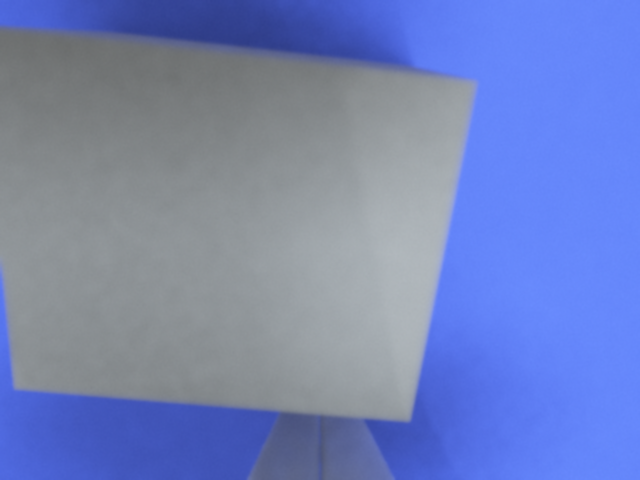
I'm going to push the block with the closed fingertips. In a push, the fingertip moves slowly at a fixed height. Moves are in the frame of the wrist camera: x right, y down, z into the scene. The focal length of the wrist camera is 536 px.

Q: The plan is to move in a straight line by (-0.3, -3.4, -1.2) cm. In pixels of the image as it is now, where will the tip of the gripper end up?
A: (296, 215)

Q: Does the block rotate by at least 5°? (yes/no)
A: yes
